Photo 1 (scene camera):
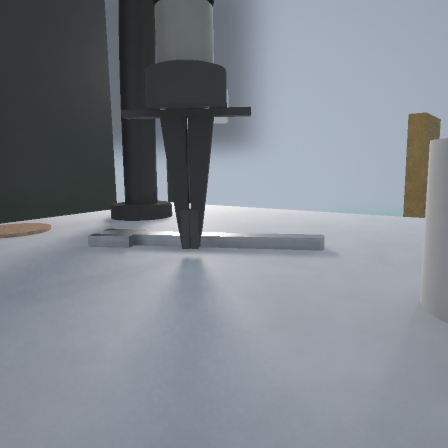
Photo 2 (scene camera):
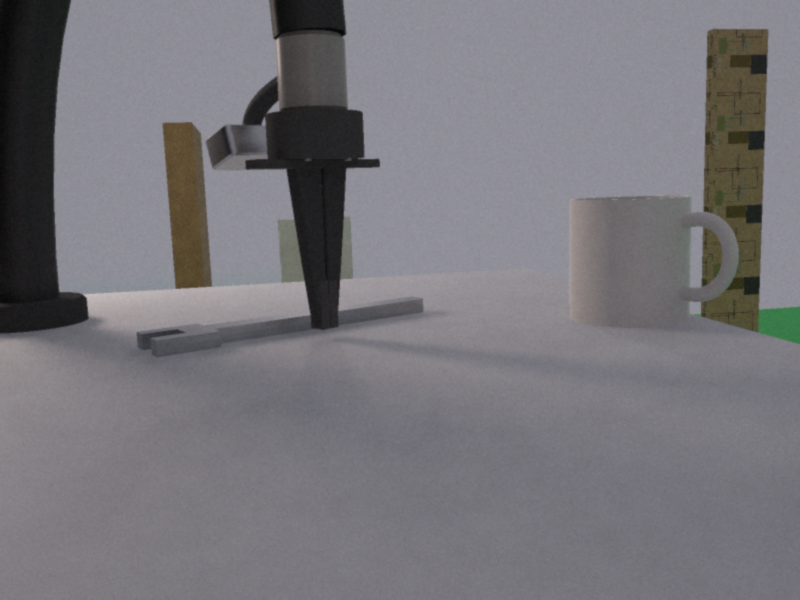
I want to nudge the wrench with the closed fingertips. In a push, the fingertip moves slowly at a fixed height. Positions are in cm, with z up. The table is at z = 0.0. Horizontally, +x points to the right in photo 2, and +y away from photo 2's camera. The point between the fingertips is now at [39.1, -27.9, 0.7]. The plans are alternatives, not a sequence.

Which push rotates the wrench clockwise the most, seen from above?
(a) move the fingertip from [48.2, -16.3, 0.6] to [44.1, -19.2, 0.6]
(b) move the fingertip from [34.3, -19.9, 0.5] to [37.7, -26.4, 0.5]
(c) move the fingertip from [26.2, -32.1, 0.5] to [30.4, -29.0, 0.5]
(b)
